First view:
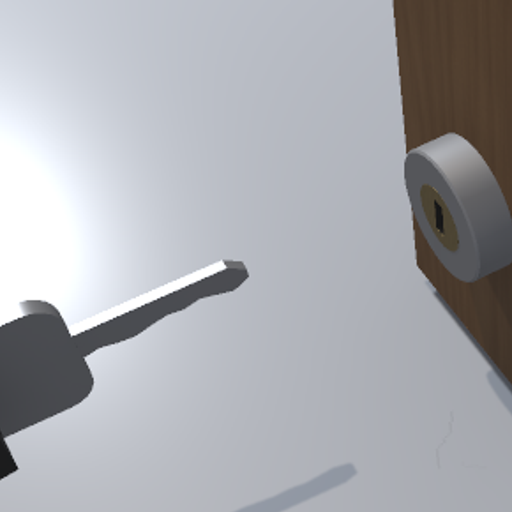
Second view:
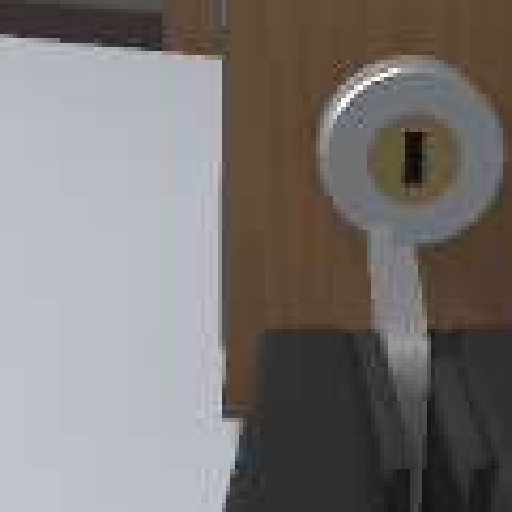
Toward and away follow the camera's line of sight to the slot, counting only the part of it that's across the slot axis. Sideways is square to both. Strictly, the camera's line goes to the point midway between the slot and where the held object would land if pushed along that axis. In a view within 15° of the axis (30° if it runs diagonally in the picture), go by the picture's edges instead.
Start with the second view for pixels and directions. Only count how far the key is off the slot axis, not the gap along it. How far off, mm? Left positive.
7.4 mm
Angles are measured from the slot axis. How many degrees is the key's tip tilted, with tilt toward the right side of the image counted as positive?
4°
